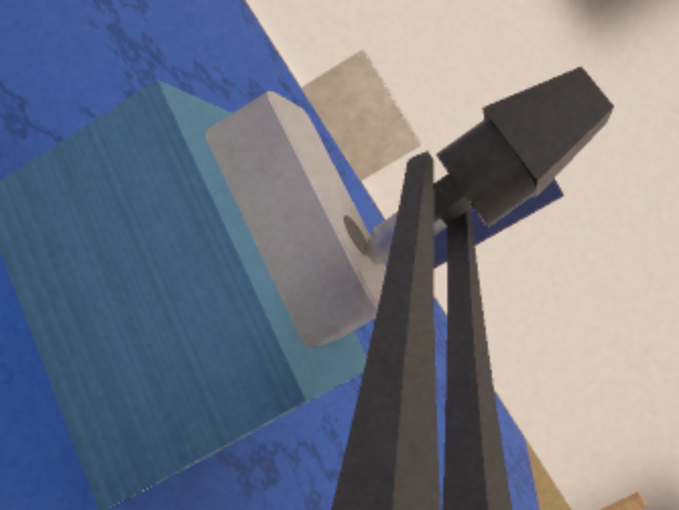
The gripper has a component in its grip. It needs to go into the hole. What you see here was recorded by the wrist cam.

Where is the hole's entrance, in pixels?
(356, 235)
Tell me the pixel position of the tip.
(370, 256)
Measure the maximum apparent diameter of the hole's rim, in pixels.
47
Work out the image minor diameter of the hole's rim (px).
13
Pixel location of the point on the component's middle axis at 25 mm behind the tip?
(461, 190)
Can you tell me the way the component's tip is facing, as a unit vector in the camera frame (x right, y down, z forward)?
[-0.81, 0.58, 0.01]
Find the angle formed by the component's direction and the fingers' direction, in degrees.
112.4
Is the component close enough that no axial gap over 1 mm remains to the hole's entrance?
Yes
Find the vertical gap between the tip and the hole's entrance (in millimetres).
1
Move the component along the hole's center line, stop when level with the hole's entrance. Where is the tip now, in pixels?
(368, 257)
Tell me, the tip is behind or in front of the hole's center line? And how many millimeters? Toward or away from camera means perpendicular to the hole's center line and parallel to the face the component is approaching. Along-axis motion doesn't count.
1 mm in front
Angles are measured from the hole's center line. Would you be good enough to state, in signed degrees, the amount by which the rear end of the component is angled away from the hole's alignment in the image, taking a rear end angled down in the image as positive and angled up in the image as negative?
-5.6°
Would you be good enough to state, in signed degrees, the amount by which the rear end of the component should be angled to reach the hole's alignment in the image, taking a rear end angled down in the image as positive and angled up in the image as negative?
+5.6°
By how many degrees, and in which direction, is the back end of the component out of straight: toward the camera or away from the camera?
6.7°, away from the camera
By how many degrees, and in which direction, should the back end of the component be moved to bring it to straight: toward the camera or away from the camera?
6.7°, toward the camera
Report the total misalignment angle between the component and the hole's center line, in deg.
8.7
